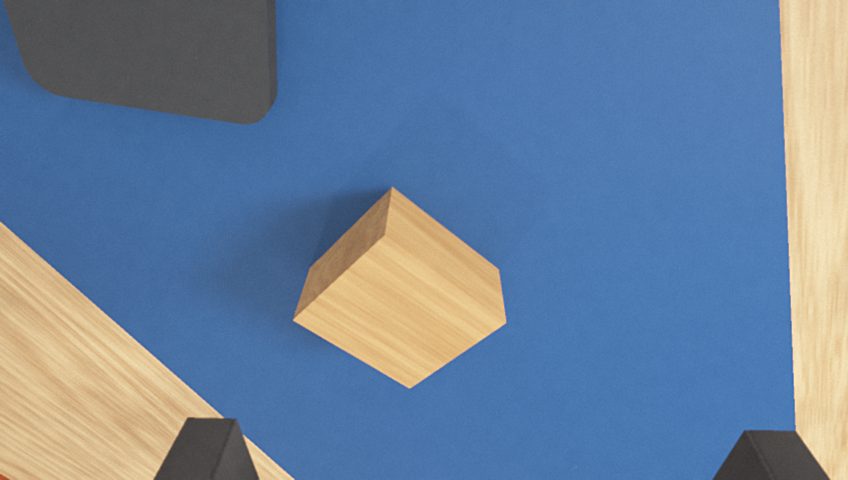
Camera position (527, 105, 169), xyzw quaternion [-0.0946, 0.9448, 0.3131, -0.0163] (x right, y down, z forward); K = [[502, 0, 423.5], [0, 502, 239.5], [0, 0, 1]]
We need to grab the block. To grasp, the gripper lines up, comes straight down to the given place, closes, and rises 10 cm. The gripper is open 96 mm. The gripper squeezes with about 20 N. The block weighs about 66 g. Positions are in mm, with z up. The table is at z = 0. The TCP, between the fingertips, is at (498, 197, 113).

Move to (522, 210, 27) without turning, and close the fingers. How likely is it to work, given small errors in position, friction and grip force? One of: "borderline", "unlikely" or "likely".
unlikely
